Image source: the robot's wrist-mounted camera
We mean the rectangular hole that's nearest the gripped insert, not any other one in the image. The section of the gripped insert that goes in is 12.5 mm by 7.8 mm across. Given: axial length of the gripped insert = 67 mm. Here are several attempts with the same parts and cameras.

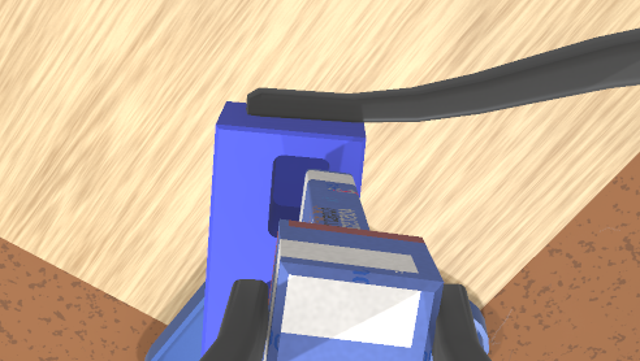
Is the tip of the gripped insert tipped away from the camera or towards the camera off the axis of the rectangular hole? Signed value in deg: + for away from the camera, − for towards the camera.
2
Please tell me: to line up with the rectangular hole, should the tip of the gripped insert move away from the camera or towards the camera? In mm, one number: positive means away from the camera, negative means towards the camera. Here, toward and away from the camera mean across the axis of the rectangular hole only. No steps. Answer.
0
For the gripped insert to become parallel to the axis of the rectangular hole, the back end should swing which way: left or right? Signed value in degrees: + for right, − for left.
-2
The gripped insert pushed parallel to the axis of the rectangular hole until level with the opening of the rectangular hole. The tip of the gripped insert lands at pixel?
[324, 202]
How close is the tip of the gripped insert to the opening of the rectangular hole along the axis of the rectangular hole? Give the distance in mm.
Unclear from nearly end-on: probably 0 to 18 mm. A look from the side would settle it.

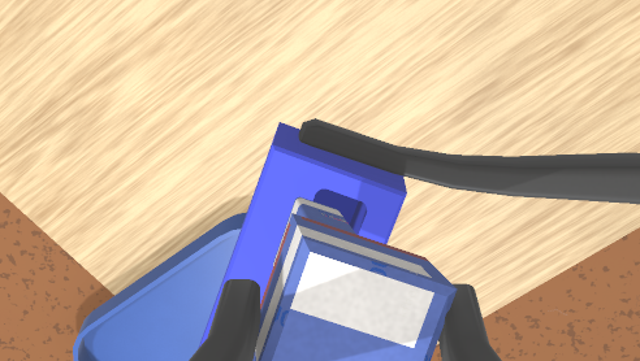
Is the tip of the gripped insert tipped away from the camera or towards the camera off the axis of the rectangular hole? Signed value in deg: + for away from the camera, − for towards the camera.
7
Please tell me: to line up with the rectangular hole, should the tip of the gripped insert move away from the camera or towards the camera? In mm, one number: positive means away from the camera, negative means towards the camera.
2
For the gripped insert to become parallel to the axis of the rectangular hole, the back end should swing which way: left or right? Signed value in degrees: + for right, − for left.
-6
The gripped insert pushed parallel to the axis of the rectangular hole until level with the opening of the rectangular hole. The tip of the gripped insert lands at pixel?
[308, 218]
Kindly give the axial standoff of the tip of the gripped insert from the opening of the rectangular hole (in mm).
13 mm

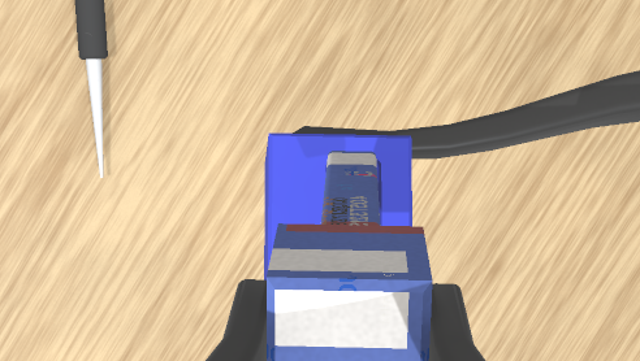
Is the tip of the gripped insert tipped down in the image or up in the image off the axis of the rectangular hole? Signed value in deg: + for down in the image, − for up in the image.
-28
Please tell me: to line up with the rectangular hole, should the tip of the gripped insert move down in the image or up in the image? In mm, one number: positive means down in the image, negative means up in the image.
-1
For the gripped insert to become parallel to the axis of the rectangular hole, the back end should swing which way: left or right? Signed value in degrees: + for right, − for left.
6
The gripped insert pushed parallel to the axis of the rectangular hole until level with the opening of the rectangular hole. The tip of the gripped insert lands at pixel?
[345, 201]
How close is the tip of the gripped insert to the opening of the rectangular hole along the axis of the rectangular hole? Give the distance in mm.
Unclear from nearly end-on: probably 4 to 25 mm. A look from the side would settle it.

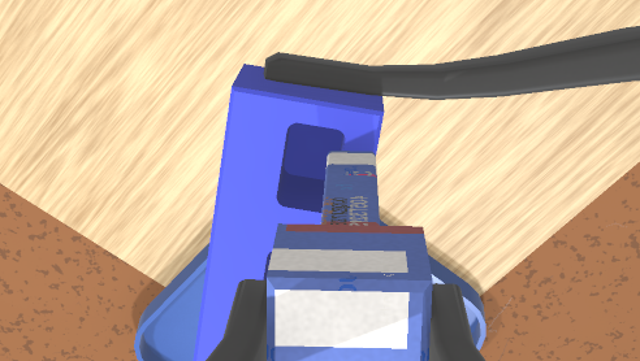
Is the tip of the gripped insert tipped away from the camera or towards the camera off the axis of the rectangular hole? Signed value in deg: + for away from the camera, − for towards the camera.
0
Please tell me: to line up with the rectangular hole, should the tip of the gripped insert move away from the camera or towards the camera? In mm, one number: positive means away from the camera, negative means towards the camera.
-2
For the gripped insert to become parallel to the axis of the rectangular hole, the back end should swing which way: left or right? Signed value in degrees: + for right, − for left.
0
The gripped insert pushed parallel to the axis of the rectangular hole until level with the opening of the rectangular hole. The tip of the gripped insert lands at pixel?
[350, 186]
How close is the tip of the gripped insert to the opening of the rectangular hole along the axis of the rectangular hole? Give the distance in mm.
Unclear from nearly end-on: probably 0 to 16 mm. A look from the side would settle it.

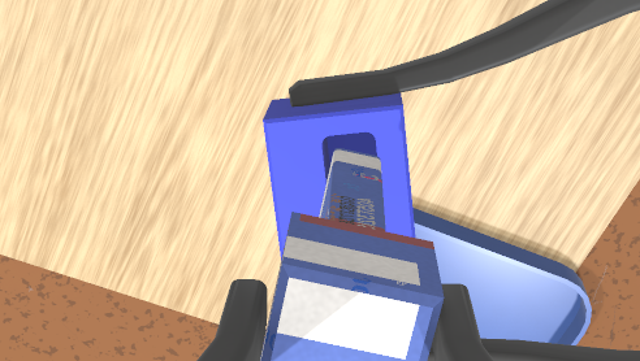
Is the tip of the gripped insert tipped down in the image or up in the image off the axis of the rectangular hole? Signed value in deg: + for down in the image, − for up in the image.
-2
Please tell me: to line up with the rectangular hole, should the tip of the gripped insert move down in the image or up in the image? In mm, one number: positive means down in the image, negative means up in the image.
2
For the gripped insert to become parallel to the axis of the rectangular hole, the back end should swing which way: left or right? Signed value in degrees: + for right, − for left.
0
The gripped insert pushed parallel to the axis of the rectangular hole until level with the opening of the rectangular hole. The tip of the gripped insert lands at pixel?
[350, 164]
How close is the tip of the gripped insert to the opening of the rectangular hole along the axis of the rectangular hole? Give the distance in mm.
Unclear from nearly end-on: probably 12 to 33 mm. A look from the side would settle it.

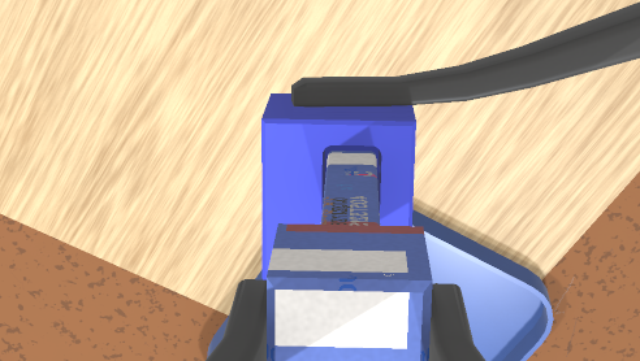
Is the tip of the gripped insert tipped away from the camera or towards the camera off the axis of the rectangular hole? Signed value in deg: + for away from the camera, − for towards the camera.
0
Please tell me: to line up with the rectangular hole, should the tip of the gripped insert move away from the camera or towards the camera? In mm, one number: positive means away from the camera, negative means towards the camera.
0
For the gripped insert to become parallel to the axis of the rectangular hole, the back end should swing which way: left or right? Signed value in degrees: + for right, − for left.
0
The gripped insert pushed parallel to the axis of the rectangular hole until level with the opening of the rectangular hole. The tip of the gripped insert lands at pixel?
[351, 188]
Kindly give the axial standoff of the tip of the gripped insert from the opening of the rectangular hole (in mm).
0 mm

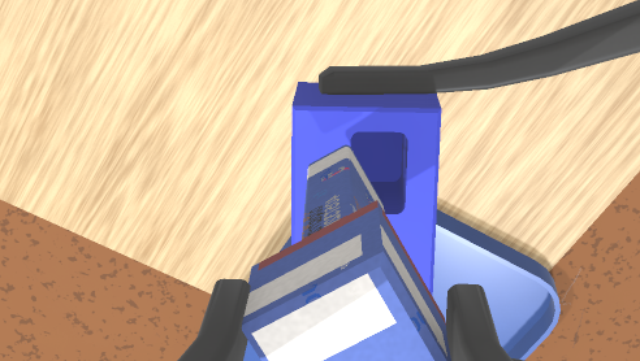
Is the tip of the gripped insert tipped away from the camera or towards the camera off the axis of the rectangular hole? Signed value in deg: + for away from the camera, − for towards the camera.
0
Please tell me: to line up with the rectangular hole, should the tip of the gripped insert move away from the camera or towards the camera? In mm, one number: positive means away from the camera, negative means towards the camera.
0
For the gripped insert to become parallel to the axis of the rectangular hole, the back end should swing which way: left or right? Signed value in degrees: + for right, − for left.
-1
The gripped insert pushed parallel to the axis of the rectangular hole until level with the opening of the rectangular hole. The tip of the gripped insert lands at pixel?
[346, 175]
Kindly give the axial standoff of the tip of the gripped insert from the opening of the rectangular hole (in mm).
7 mm

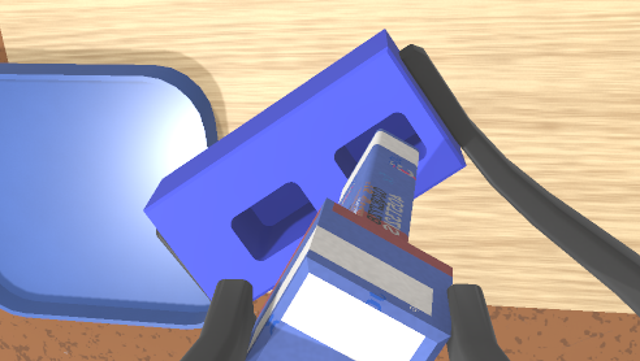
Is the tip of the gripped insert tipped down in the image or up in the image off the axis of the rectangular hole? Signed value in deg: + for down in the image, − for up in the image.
-3
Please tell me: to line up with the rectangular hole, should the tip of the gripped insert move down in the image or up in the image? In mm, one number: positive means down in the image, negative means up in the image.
0
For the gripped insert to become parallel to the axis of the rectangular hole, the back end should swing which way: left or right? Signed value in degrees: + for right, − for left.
5
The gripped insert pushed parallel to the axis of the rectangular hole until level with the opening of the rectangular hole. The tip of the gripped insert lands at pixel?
[379, 153]
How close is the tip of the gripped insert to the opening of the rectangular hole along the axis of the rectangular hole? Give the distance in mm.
Unclear from nearly end-on: probably 6 to 27 mm. A look from the side would settle it.
